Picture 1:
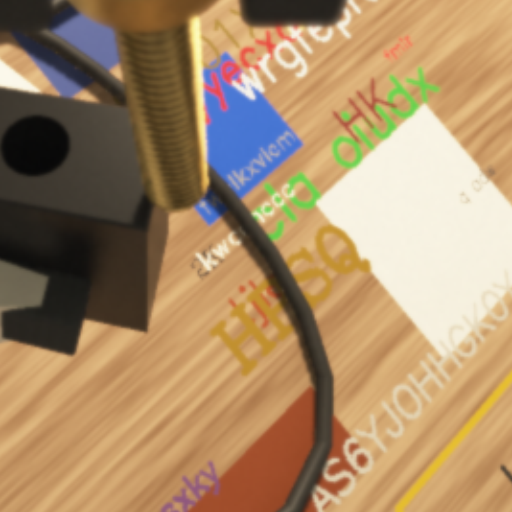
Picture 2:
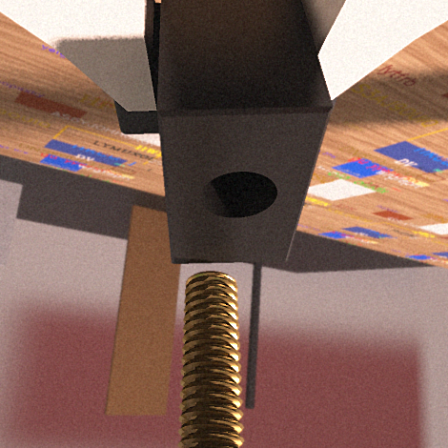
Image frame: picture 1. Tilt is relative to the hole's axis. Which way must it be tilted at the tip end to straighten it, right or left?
left

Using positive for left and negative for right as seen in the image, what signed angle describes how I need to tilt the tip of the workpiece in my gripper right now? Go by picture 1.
5°

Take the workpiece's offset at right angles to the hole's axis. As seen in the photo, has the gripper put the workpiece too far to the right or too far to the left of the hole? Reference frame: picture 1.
It has put it too far to the right.

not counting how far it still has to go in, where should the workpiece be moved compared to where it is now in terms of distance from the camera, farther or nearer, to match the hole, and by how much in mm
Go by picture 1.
farther, 8.4 mm
